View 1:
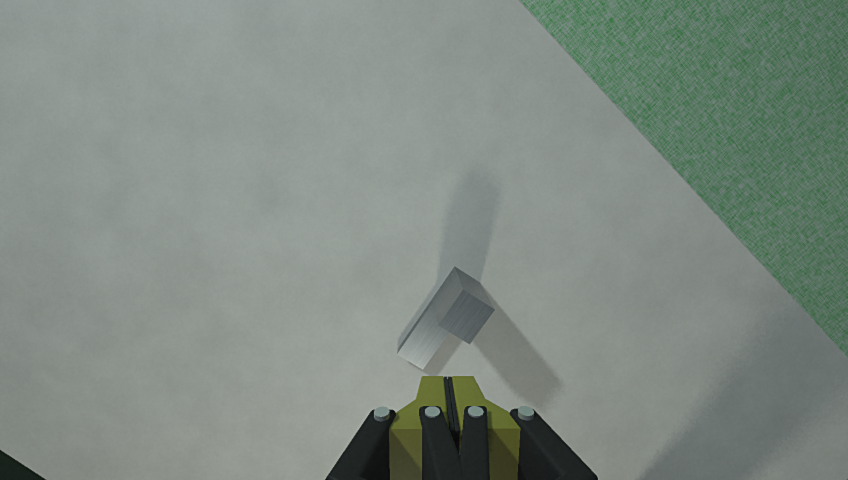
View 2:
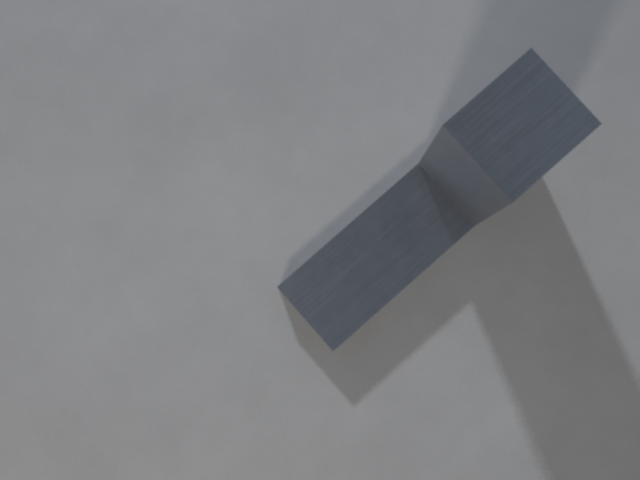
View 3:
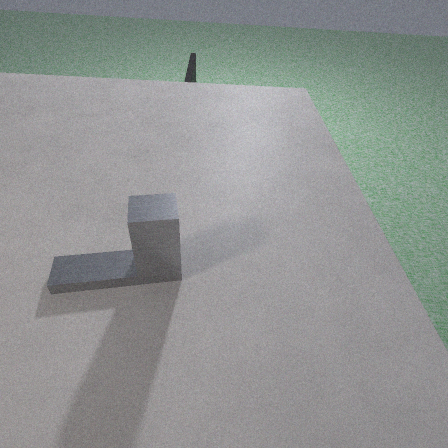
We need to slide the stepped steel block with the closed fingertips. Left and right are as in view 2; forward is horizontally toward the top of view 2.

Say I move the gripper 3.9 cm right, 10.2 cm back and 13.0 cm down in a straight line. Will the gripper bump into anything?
No.
